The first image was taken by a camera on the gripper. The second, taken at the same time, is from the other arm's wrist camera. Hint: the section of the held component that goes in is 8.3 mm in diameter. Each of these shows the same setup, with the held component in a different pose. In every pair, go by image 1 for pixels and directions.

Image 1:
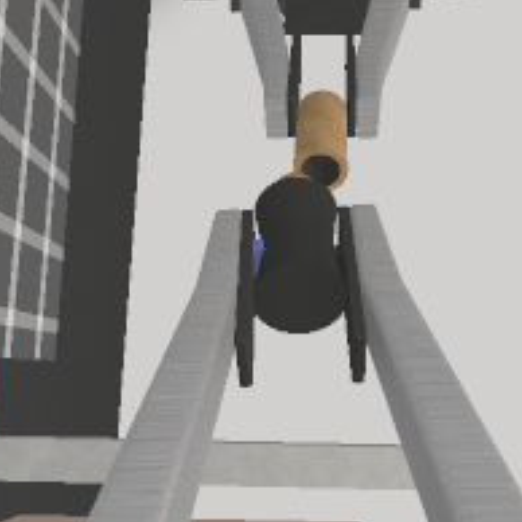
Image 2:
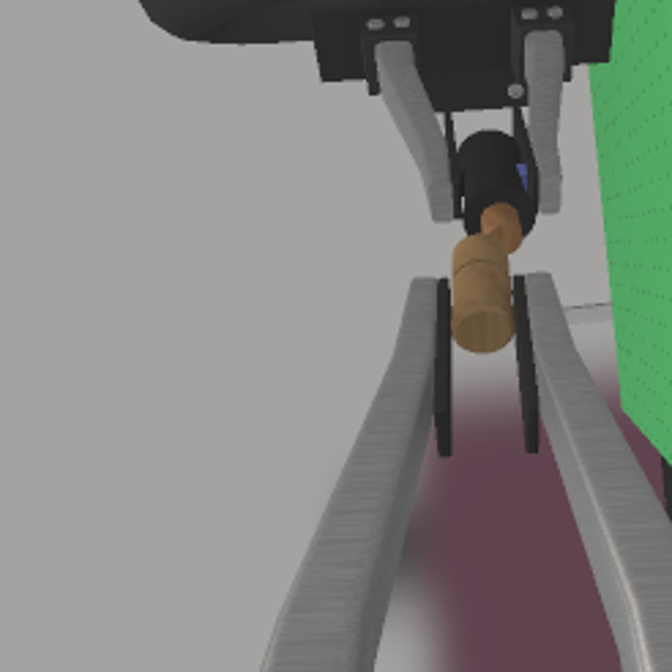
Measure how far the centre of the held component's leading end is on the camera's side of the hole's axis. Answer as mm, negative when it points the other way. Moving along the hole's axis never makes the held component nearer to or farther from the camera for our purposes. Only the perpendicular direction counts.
-0.3
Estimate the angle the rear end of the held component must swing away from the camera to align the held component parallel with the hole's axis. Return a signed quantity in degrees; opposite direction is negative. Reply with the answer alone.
4
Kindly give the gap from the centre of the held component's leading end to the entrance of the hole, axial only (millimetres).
5.9 mm

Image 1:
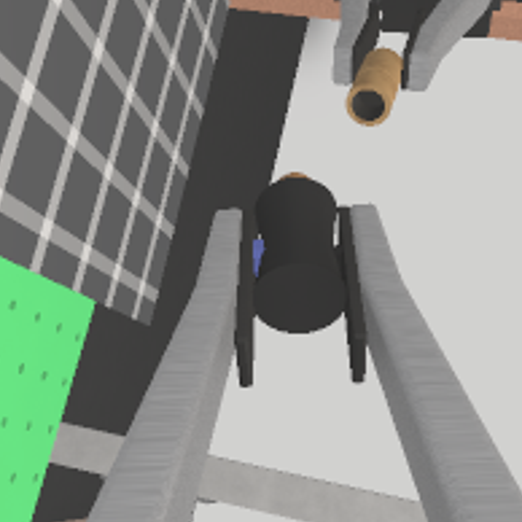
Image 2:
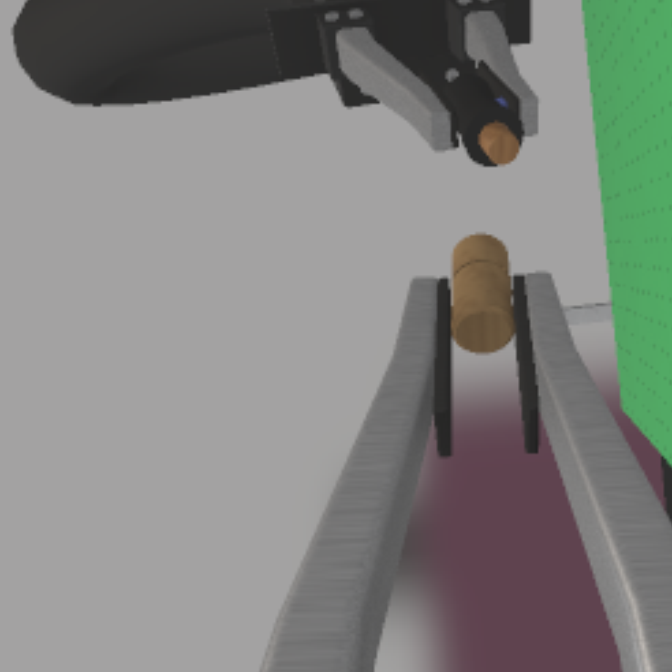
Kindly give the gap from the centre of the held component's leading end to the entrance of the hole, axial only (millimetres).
43.8 mm

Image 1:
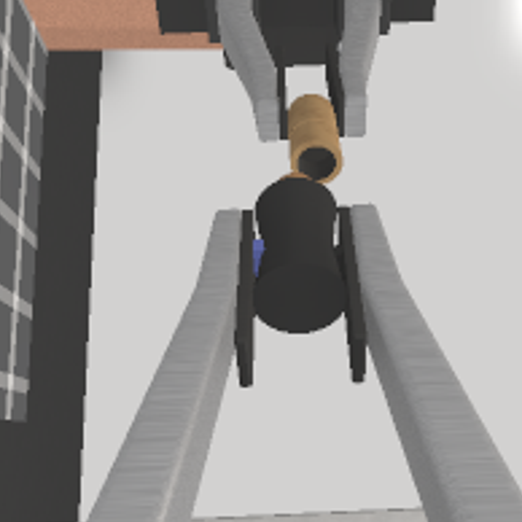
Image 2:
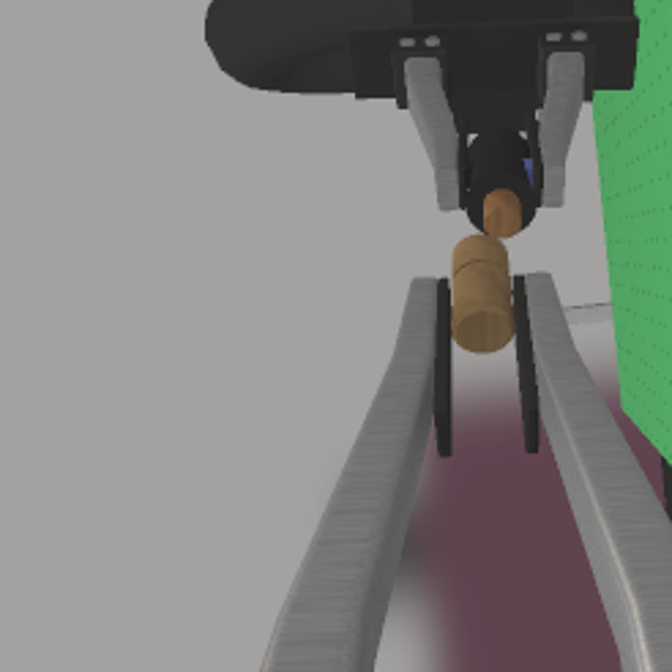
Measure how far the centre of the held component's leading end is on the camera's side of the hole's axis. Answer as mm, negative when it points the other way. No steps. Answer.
1.2
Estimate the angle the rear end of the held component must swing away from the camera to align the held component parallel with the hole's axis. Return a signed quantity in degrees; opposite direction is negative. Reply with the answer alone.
-2
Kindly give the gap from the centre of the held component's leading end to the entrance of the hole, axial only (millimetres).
11.2 mm
